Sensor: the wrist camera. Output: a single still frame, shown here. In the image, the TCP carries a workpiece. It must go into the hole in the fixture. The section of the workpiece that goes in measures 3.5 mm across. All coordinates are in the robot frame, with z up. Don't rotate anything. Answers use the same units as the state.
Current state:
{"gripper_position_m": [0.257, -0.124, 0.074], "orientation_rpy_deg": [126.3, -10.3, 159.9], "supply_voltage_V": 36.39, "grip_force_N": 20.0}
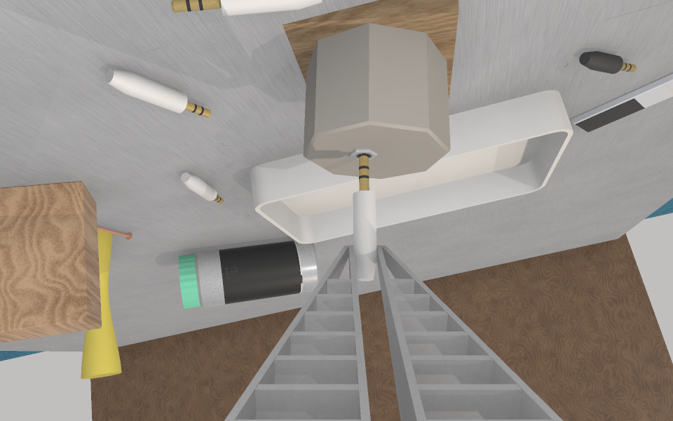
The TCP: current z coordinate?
0.074 m

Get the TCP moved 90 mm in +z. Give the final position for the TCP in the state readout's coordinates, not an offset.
[0.257, -0.124, 0.164]
